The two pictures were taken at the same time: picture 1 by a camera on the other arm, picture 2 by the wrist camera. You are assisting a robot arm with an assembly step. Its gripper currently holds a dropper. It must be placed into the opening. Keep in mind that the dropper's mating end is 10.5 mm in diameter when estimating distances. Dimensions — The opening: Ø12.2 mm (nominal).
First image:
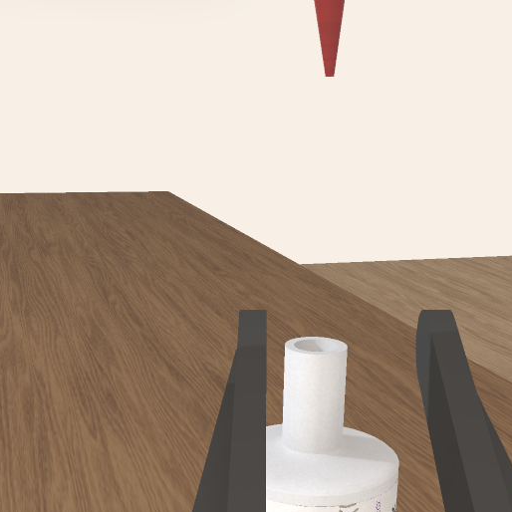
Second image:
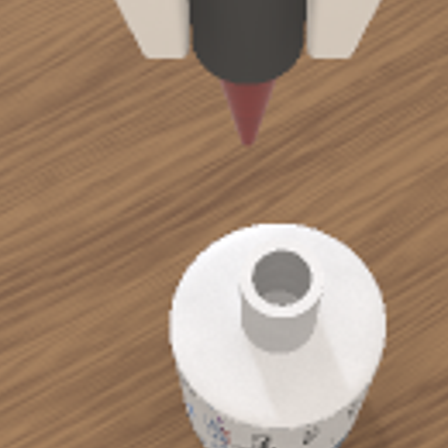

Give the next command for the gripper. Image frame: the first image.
Swing the dropper's tail end 3 deg right, pivoting on its tip. Move the dropper 7.1 mm away from the camera. Then slide it straight in.
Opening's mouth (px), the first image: [316, 345]
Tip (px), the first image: [329, 76]
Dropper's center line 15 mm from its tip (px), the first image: [329, 9]
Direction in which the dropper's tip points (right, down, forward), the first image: [0.02, 0.96, 0.29]
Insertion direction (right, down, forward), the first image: [-0.02, 0.95, 0.30]
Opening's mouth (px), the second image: [282, 277]
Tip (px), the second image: [247, 140]
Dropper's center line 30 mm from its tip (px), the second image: [247, 30]
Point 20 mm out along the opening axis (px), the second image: [284, 244]
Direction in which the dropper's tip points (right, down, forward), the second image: [0.00, 0.57, 0.82]
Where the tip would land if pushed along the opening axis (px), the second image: [248, 286]
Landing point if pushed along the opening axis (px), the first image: [318, 353]

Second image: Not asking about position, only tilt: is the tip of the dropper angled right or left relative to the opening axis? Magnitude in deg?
0 deg
